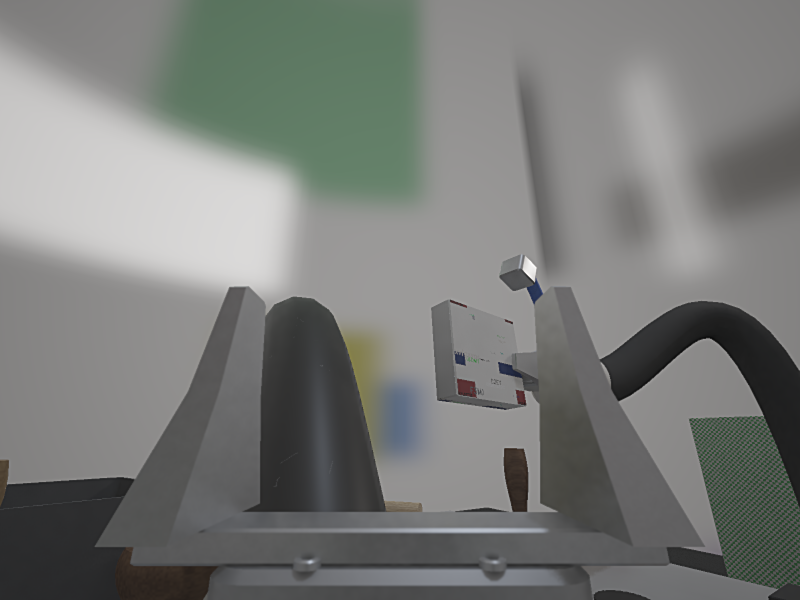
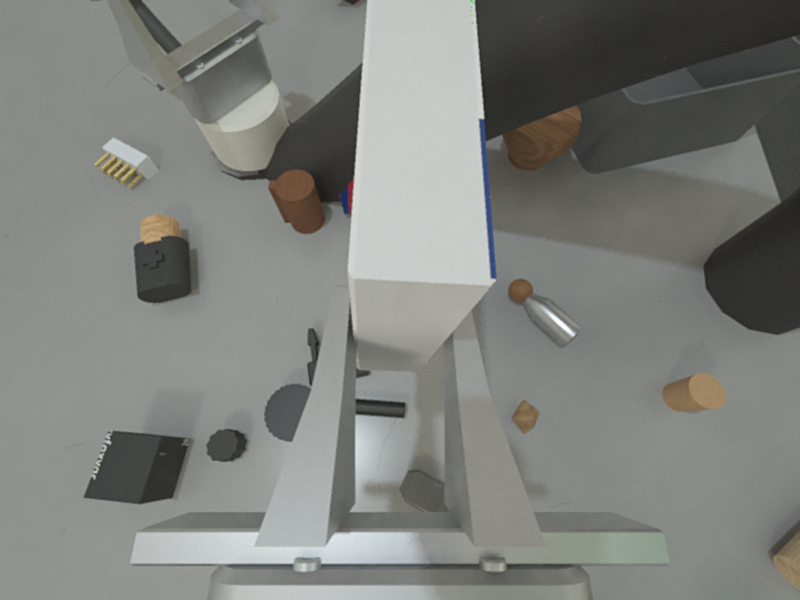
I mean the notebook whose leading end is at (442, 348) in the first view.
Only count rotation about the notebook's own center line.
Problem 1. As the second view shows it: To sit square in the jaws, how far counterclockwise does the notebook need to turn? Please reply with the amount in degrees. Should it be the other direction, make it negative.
+5.2

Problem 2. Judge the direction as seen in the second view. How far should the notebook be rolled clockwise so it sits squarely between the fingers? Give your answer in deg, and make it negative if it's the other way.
-5.2

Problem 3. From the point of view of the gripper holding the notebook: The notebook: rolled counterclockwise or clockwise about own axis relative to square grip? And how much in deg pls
clockwise, 5.2 degrees
